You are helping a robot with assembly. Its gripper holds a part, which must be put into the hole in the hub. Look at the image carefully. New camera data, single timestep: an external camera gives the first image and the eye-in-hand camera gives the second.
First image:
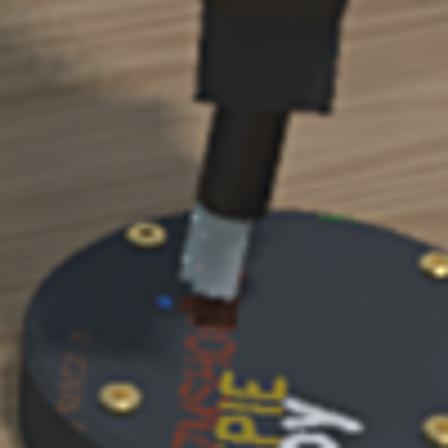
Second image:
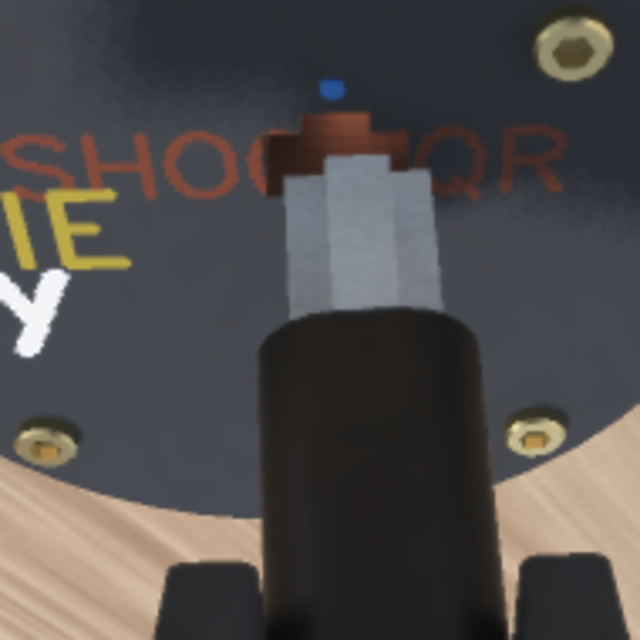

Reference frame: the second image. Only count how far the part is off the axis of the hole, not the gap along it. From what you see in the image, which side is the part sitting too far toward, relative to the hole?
The right
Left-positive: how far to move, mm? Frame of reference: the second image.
1.8 mm
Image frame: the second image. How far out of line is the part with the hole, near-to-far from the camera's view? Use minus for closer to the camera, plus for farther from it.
-0.7 mm
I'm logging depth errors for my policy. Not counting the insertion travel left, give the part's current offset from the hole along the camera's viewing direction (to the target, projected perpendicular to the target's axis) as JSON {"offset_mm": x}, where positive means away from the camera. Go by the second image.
{"offset_mm": -0.7}
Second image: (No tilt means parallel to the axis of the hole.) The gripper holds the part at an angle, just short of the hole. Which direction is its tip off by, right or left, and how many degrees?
Left, 3 degrees
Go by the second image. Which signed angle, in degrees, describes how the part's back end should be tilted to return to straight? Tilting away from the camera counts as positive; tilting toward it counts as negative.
-6°
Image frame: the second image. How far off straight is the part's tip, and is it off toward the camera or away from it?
6°, toward the camera
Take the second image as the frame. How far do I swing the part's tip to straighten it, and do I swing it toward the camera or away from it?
6°, away from the camera
